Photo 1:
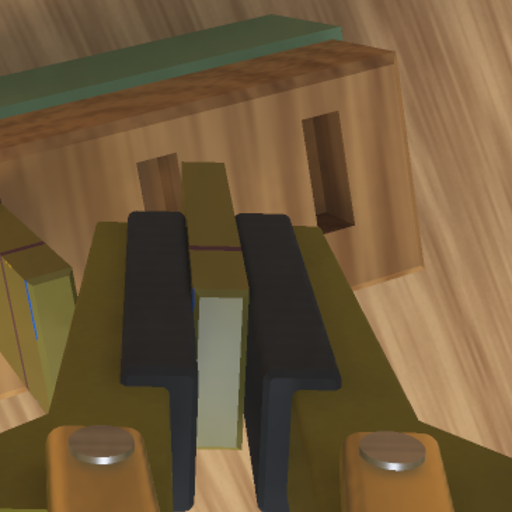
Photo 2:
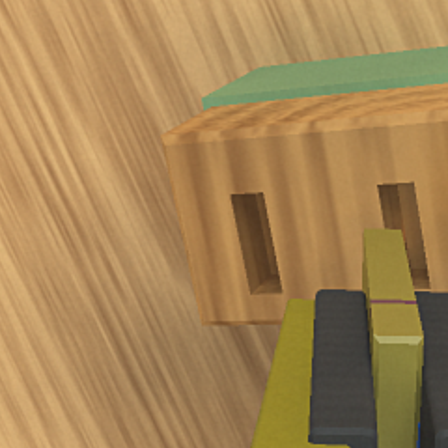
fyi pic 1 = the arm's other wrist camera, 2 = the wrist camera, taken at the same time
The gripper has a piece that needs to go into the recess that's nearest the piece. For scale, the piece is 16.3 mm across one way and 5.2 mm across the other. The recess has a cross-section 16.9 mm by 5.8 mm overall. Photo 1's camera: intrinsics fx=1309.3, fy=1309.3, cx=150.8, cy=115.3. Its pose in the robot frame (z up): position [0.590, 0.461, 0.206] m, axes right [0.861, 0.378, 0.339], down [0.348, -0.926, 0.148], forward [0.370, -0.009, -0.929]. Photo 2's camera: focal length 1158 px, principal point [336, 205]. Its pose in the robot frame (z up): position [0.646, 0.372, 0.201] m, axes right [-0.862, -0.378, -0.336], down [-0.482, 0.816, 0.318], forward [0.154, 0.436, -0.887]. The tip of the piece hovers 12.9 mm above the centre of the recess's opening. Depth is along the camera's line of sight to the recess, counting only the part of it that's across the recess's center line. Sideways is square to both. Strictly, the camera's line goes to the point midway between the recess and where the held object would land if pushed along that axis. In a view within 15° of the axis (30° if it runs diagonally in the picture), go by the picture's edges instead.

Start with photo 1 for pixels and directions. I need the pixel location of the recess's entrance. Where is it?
[167, 217]
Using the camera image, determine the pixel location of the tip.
[200, 223]
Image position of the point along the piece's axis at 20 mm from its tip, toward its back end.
[207, 283]
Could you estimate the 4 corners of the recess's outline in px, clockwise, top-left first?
[136, 162], [176, 152], [197, 271], [157, 282]
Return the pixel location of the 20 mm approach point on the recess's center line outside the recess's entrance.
[225, 254]
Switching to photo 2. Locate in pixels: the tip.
[380, 283]
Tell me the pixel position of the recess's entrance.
[404, 237]
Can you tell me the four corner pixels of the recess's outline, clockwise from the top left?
[377, 184], [414, 182], [430, 289], [394, 290]
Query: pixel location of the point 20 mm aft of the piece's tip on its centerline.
[386, 334]
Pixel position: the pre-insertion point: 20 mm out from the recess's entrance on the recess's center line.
[361, 288]
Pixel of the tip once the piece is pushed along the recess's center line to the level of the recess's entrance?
[406, 251]
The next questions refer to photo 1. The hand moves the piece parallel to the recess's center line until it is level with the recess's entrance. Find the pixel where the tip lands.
[164, 201]
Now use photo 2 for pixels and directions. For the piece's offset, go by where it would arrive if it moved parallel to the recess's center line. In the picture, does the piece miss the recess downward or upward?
It misses downward in the picture.
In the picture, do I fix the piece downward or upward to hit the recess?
Fix it upward in the picture.
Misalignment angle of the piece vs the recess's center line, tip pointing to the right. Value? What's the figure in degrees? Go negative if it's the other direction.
-20
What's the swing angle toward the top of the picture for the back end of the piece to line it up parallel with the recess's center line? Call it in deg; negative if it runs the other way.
-5
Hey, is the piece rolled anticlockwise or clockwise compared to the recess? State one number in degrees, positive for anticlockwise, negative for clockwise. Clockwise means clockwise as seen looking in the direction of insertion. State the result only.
-11
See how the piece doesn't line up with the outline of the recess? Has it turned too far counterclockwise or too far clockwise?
clockwise
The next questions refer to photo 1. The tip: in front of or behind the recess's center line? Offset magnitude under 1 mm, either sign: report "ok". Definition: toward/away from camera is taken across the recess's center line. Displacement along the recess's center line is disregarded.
In front
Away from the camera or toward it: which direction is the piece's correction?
Away from the camera.
